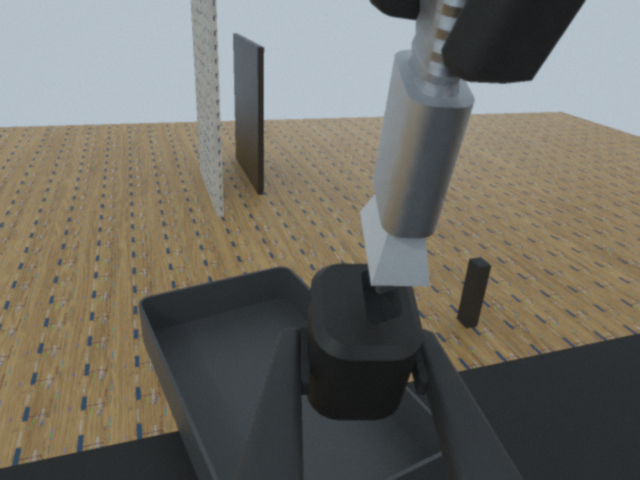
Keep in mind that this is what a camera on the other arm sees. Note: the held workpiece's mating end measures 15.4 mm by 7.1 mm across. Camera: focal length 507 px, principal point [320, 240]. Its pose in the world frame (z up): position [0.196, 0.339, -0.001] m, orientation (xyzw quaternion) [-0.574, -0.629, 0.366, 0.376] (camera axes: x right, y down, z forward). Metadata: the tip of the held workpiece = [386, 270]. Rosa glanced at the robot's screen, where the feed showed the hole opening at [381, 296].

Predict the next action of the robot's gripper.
It's lined up and straight, so slide it straight in.
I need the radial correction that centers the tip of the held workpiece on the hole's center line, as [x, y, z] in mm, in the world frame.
[0.1, 0.2, 0.0]
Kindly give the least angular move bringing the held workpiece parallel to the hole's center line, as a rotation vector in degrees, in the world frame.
[0, 0, 0]
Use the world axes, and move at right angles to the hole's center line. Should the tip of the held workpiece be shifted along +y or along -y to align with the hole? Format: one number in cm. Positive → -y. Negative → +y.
0.0
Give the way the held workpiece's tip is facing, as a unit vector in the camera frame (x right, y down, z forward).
[-0.07, 0.73, 0.68]
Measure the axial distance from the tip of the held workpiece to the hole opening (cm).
0.9 cm
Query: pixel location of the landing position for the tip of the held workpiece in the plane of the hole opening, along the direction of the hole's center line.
[380, 295]
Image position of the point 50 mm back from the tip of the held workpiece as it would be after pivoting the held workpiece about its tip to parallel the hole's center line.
[436, 60]
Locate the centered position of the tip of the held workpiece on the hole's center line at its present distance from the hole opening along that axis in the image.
[387, 270]
